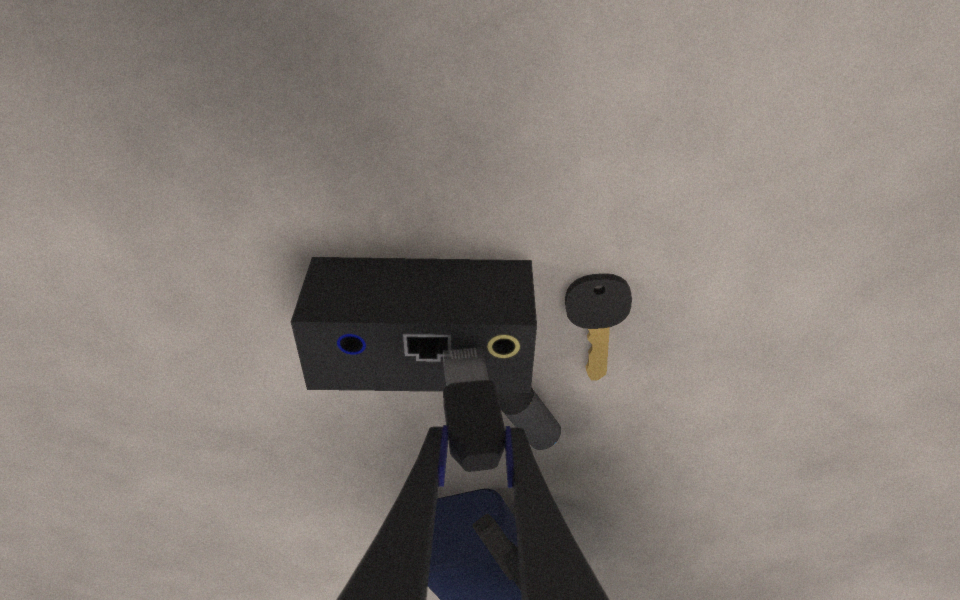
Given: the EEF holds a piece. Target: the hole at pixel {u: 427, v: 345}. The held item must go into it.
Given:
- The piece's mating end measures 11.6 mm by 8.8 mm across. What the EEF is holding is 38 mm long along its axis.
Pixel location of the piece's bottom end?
[462, 356]
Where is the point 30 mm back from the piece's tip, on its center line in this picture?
[476, 437]
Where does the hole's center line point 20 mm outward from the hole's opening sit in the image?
[422, 396]
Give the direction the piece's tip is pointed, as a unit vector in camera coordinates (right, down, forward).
[-0.15, -0.66, 0.74]
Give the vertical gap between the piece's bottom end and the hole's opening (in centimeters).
0.2 cm
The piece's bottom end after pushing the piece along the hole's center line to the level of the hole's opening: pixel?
[462, 351]
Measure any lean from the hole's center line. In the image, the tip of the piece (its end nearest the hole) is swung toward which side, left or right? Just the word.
left
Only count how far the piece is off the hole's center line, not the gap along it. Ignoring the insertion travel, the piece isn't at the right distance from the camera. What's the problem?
It's too far from the camera.
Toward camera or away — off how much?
1 mm away from the camera.
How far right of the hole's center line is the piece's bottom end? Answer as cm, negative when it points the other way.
1.1
